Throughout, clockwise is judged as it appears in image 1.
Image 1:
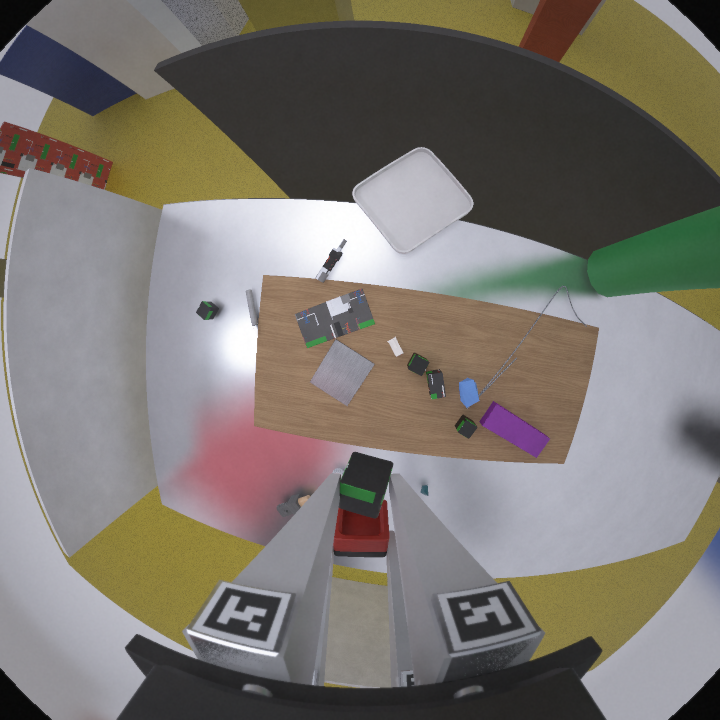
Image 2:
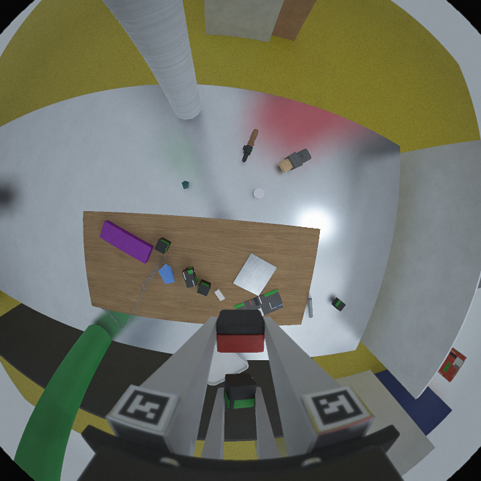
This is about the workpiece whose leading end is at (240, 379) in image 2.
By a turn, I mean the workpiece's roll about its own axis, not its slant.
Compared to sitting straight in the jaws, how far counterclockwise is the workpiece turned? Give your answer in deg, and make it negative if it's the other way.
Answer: -15
